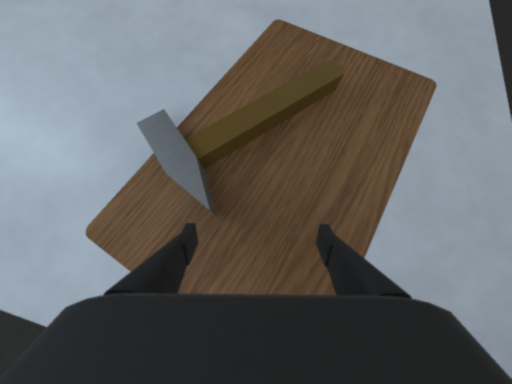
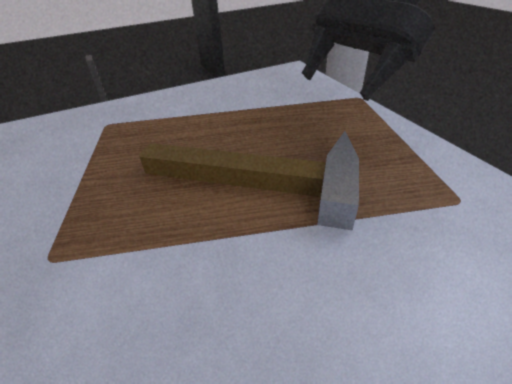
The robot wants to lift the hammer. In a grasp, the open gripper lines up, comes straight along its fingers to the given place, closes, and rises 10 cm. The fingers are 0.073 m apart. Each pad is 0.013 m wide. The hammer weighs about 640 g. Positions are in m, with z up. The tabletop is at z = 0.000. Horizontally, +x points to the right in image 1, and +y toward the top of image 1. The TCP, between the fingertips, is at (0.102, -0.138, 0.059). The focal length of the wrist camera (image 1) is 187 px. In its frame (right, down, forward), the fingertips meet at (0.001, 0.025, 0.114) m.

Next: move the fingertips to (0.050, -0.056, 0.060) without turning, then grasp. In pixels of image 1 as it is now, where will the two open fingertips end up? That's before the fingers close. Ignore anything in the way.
(139, 120) and (236, 121)

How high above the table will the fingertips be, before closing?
0.060 m

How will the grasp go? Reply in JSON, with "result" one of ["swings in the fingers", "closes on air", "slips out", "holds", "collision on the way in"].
{"result": "closes on air"}
